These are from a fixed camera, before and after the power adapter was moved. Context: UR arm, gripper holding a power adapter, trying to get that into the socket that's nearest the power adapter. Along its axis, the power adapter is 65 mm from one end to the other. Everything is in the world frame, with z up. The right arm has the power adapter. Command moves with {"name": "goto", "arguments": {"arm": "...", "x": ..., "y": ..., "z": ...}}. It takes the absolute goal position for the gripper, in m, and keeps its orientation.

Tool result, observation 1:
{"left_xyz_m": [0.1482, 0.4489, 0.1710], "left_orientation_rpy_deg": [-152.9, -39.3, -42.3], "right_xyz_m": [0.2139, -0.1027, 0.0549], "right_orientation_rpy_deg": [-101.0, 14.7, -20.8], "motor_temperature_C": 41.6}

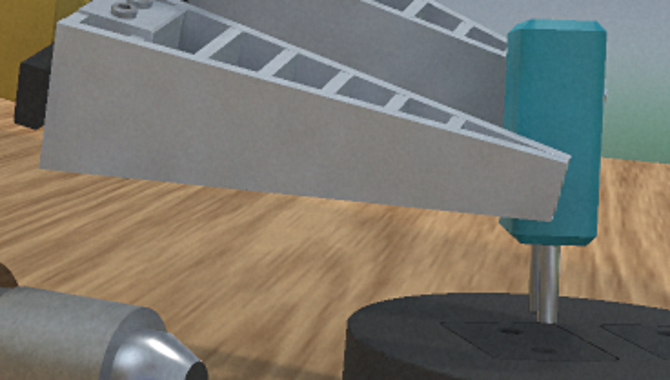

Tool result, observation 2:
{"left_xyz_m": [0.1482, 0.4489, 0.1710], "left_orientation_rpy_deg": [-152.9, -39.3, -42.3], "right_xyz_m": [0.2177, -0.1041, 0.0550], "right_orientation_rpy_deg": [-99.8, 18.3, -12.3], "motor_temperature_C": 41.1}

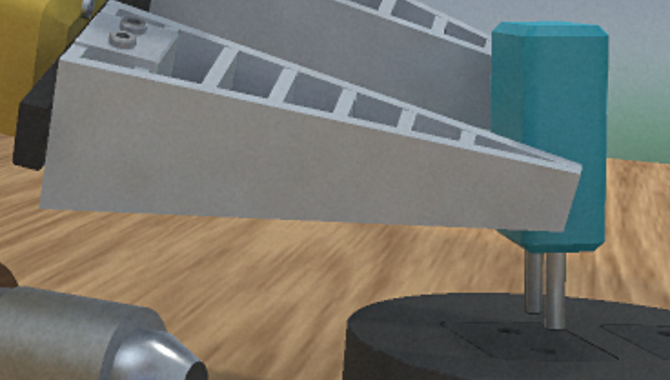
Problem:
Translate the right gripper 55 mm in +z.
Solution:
{"name": "goto", "arguments": {"arm": "right", "x": 0.2177, "y": -0.1041, "z": 0.1100}}
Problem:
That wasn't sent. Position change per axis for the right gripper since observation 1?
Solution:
[0.0038, -0.0014, 0.0001]
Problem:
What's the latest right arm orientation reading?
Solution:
[-99.8, 18.3, -12.3]
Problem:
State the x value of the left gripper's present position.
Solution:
0.1482 m
